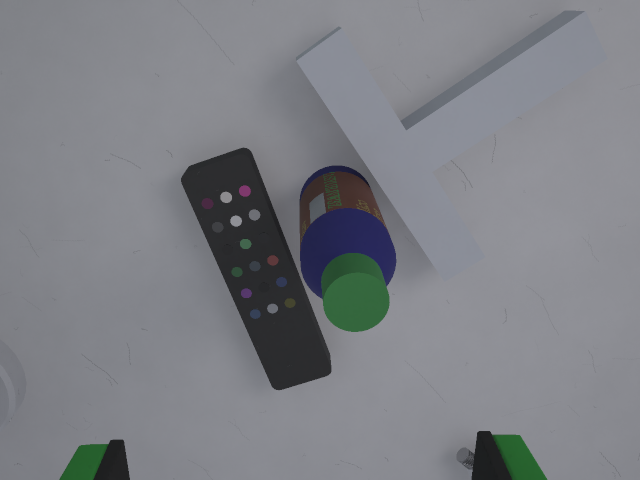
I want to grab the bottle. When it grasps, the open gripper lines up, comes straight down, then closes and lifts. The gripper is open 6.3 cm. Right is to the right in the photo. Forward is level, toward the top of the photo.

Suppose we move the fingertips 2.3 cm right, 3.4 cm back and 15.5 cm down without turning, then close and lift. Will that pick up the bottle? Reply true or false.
true

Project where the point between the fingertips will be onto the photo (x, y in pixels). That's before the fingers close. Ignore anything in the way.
[351, 271]

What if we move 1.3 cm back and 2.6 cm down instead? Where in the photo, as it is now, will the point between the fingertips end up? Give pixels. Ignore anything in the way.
[302, 421]

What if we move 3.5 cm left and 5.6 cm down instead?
[169, 315]

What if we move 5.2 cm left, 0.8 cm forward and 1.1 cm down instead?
[32, 395]

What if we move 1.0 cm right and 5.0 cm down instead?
[339, 321]

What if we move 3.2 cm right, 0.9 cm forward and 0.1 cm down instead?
[481, 416]

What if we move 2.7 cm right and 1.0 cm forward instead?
[455, 413]
